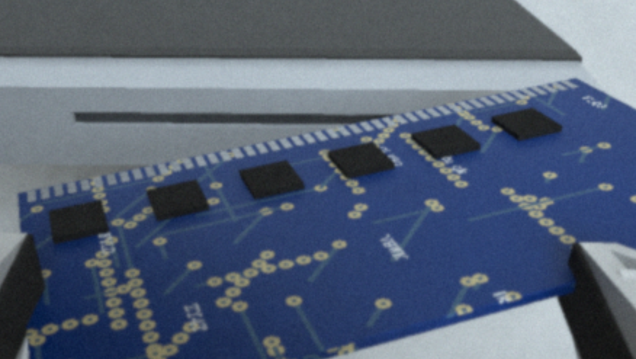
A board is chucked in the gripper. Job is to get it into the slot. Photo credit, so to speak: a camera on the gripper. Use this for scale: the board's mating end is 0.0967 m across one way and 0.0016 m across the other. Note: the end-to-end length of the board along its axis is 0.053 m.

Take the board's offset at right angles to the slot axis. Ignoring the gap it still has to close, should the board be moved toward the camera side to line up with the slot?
No
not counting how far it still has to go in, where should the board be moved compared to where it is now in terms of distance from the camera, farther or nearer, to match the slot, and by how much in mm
farther, 9.3 mm
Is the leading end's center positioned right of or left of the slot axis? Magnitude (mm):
Right, 0.6 mm
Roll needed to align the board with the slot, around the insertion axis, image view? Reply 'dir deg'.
cw 4.5
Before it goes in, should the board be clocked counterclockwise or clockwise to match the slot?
clockwise
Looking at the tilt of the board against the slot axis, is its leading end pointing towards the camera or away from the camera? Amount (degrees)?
Away, 0.5°
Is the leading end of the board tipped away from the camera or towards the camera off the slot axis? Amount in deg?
Away, 0.5°
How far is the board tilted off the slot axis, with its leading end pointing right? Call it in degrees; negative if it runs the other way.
-18.8
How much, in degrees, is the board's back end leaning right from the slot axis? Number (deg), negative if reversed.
18.8
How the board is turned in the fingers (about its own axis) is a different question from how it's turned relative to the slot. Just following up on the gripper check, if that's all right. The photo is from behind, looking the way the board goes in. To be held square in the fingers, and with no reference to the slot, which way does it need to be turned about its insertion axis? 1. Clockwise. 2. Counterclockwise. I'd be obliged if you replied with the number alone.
1
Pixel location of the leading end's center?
(318, 135)
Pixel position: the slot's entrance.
(314, 120)
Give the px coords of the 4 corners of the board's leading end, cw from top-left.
(34, 189), (562, 80), (561, 88), (37, 198)
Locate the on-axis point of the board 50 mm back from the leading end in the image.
(469, 300)
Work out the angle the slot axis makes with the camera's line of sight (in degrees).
23.4°
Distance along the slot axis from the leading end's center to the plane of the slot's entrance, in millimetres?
27.4 mm
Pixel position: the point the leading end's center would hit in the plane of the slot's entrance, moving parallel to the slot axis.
(315, 75)
